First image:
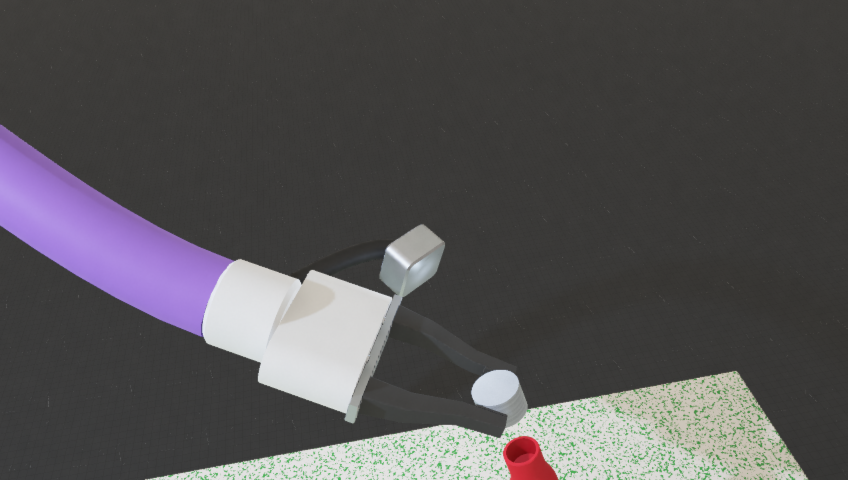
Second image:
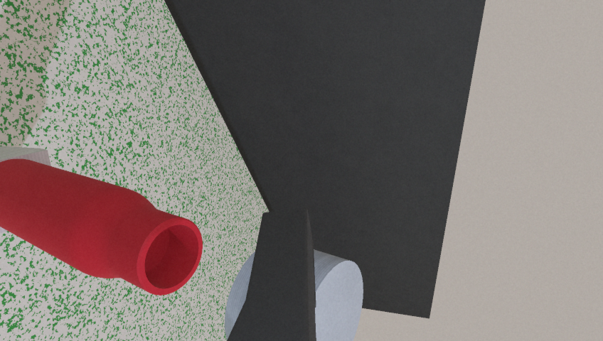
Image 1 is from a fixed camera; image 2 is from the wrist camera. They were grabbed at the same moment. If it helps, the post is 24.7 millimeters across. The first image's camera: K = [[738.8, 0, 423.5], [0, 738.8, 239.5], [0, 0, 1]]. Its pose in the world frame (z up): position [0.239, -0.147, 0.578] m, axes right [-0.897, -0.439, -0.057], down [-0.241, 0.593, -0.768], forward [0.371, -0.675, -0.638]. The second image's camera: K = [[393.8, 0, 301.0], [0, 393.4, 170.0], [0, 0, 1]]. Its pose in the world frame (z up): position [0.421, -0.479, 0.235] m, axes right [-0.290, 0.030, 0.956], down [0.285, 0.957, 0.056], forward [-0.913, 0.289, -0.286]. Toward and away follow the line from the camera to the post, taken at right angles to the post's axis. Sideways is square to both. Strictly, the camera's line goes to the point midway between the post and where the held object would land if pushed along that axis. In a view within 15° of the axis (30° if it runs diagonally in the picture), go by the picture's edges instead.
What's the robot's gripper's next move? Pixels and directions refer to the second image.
It's lined up and straight, so guide it straight on.
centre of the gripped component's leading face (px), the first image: (504, 410)
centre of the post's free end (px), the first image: (520, 450)
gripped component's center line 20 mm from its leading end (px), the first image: (495, 387)
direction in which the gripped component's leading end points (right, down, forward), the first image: [0.33, 0.80, 0.50]
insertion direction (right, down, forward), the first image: [0.33, 0.80, 0.50]
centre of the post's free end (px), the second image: (173, 256)
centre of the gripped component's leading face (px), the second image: (265, 296)
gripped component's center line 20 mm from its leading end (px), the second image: (332, 324)
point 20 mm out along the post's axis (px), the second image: (218, 275)
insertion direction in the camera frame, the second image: [-0.82, -0.14, 0.55]
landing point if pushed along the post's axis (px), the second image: (172, 257)
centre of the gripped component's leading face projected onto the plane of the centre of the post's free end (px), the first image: (520, 450)

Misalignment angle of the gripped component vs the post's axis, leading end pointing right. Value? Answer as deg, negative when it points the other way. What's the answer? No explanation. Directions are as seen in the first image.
0.1
